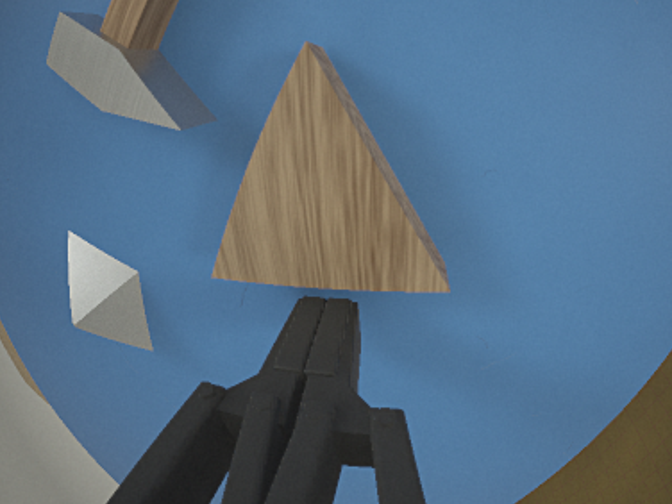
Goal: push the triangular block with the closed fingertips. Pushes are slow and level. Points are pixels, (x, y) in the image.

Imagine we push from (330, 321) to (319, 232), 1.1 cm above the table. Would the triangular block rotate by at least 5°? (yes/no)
no

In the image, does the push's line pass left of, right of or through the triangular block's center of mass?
Through it

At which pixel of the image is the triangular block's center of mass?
(320, 206)
